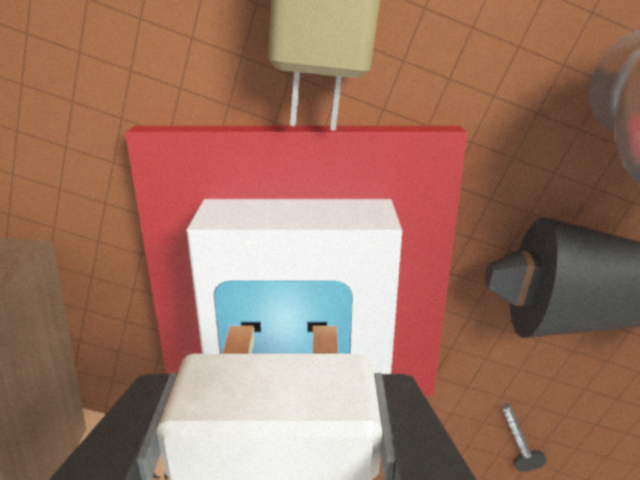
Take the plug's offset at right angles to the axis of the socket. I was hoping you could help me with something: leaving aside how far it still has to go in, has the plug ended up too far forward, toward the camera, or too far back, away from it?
forward
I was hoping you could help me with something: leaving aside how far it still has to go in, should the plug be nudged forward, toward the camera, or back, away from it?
back
